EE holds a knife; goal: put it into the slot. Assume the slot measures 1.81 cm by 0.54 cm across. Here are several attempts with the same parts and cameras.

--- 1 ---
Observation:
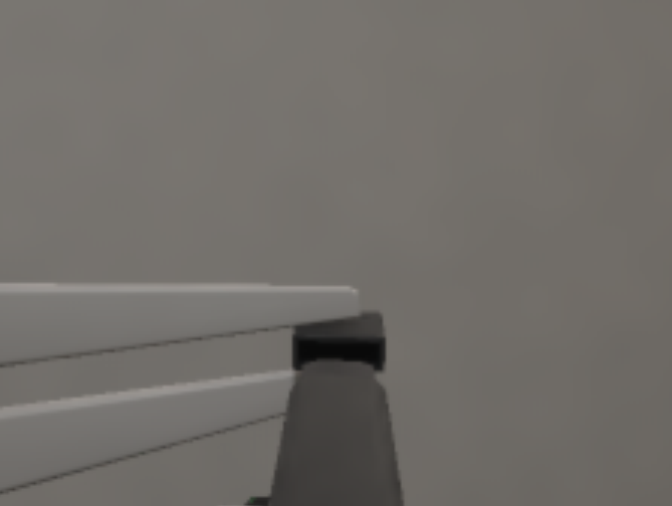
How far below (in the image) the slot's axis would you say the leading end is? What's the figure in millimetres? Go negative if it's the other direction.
0

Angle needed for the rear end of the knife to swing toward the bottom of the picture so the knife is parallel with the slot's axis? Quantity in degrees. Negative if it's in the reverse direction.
0.0

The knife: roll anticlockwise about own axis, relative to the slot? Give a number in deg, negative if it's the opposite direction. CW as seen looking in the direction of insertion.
0.0
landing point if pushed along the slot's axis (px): [338, 353]

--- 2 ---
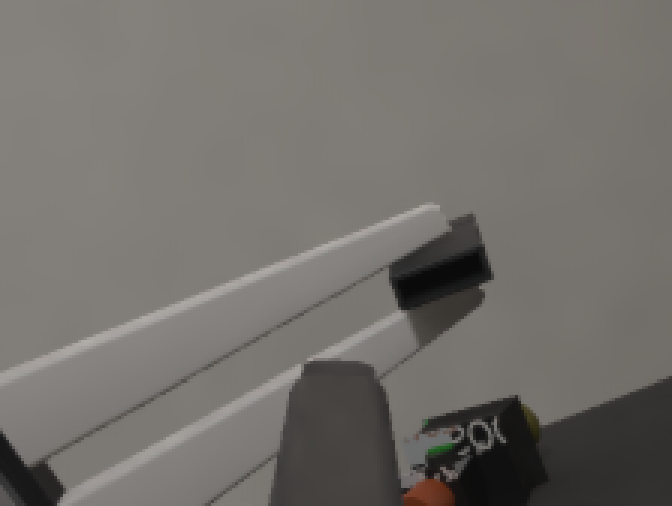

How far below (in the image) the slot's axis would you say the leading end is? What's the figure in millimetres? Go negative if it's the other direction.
18

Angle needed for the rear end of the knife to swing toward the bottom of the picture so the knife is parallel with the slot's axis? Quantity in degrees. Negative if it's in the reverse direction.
5.8

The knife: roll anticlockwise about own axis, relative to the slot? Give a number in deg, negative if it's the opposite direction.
-23.5
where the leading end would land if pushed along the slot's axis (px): [339, 359]

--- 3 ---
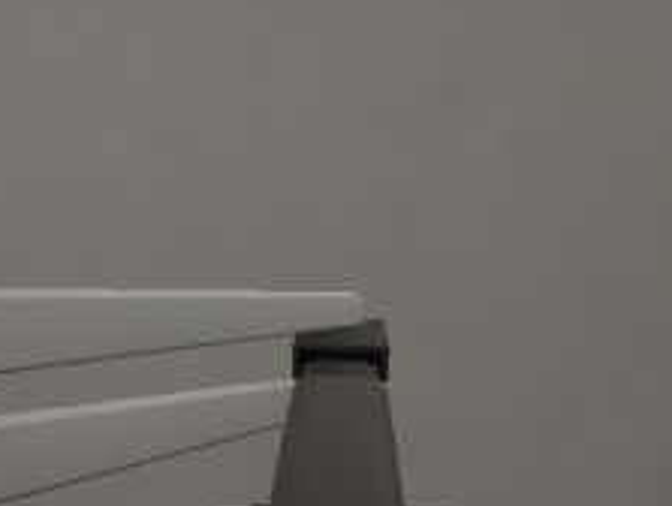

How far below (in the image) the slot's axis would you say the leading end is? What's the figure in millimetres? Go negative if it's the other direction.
0

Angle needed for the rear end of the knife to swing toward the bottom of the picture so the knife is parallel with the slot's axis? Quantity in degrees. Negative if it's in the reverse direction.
0.0

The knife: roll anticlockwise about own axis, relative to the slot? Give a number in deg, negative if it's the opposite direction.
0.0
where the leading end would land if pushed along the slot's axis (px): [340, 362]

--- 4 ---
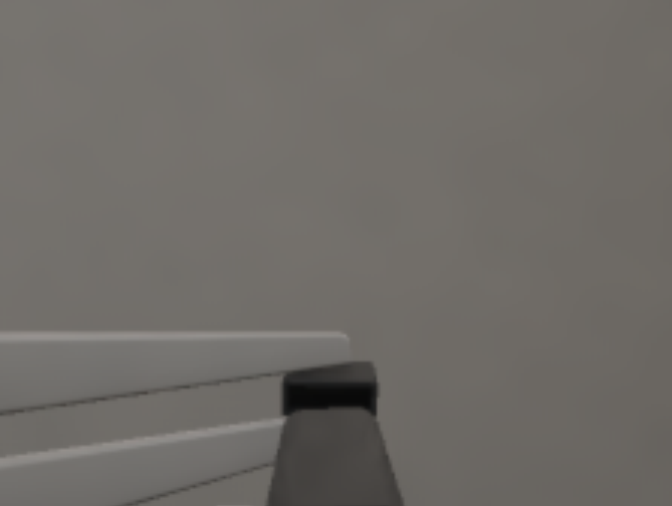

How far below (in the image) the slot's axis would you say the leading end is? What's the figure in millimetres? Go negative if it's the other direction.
2

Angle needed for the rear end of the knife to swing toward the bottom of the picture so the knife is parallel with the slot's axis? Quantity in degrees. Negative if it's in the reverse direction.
1.5

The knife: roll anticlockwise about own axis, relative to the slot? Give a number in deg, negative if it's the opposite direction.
2.9
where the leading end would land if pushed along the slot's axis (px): [329, 409]

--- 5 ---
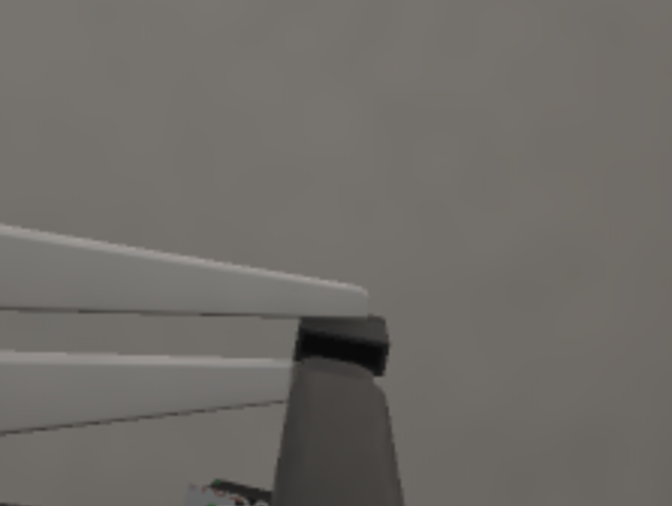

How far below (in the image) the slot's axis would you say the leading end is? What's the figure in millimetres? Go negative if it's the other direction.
0

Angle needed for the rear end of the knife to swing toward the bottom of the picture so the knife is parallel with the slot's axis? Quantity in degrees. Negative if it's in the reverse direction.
0.0

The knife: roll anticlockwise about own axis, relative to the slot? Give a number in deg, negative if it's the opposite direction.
0.0
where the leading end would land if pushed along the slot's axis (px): [337, 353]

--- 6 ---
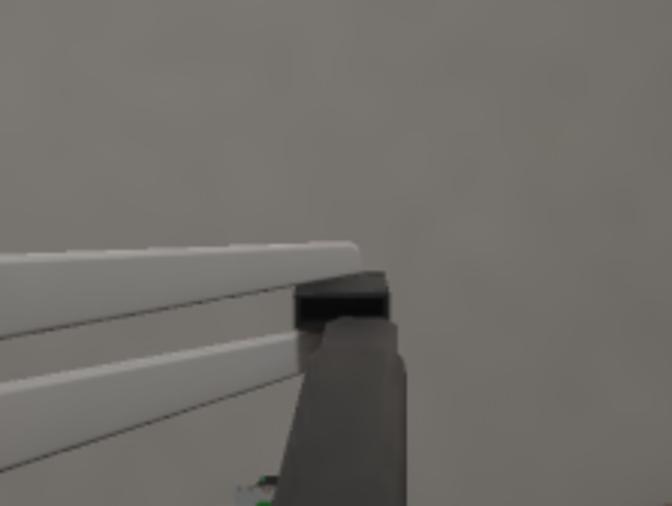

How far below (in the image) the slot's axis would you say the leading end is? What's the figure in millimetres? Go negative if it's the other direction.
1

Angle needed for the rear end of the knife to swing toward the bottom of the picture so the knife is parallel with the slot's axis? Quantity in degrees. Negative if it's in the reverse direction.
-4.7

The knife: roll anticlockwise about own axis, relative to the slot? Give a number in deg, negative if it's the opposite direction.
-2.5
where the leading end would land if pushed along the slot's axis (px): [362, 315]

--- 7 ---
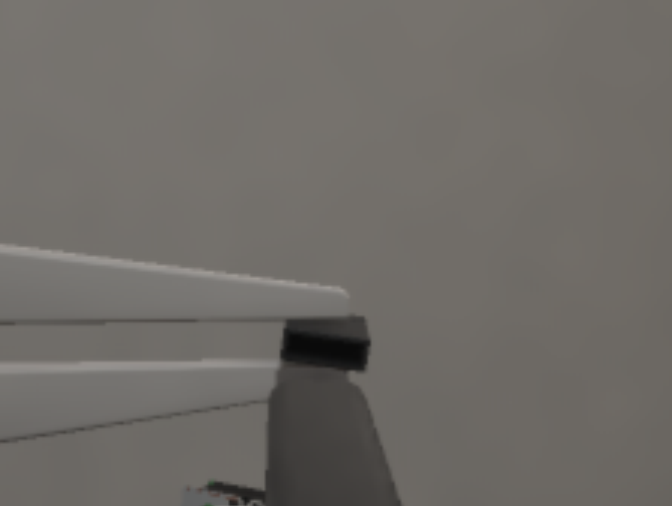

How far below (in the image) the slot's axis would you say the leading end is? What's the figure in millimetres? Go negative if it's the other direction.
-1

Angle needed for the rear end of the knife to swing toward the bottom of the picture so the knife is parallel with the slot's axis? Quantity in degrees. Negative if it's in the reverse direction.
0.5

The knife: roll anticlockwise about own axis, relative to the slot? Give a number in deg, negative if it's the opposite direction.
7.0
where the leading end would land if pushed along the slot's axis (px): [311, 345]

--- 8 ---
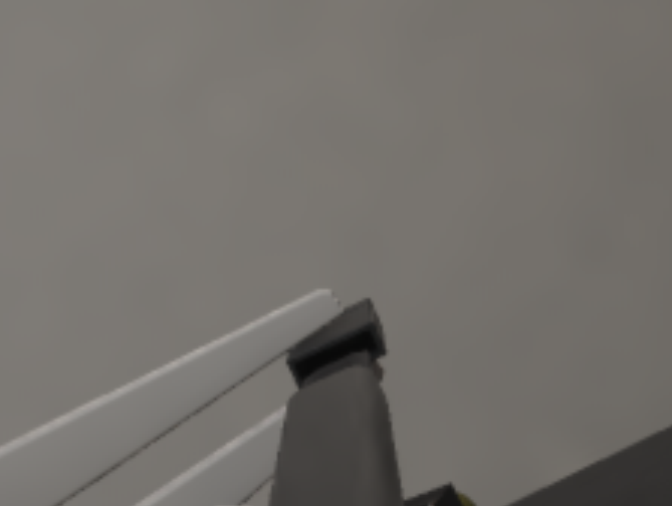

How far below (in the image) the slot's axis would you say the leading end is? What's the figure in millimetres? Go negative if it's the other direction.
1

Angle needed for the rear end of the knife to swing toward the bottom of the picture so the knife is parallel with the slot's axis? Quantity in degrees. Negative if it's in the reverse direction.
0.0

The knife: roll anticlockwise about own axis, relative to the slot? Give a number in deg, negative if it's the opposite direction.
0.0
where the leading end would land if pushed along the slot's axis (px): [337, 361]
